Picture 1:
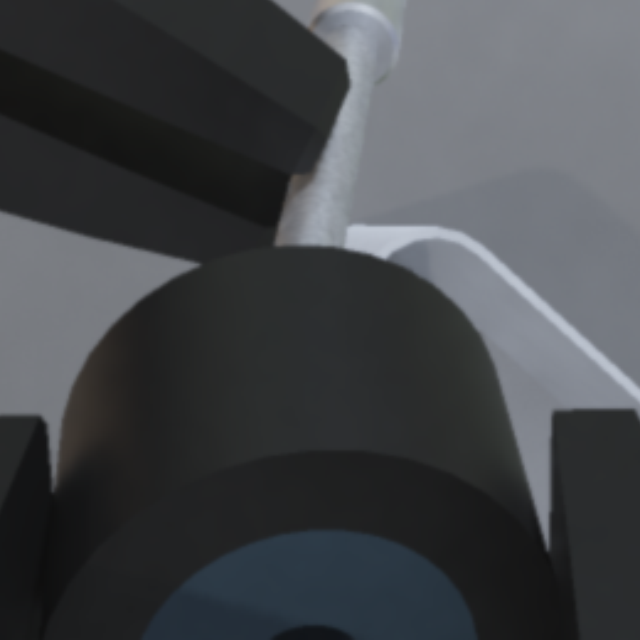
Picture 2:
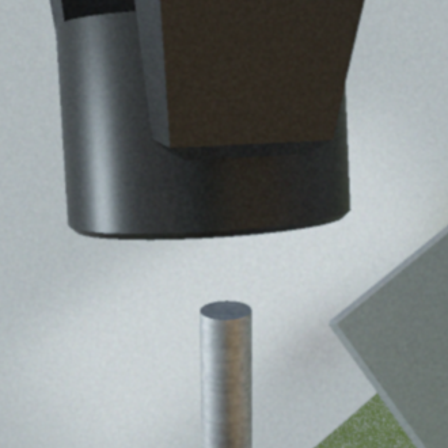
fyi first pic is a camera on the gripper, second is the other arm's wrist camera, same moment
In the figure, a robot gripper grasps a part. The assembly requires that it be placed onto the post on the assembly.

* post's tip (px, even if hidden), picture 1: (285, 358)
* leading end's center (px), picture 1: (285, 432)
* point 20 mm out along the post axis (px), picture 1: (246, 545)
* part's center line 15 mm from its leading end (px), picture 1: (299, 592)
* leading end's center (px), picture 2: (212, 221)
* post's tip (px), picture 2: (225, 310)
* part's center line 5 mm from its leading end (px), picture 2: (209, 176)
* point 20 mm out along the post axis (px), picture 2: (224, 134)
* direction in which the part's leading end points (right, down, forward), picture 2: [0.04, 1.00, 0.07]
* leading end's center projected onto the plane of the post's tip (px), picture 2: (213, 307)
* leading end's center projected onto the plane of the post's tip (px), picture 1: (301, 347)
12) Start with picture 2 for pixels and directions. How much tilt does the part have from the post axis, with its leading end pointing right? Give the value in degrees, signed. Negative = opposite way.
2.3
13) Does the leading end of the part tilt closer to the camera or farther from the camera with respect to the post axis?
closer
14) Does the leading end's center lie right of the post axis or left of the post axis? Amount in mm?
left, 1 mm
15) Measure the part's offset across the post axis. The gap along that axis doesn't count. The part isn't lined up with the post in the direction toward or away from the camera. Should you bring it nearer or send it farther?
Nearer
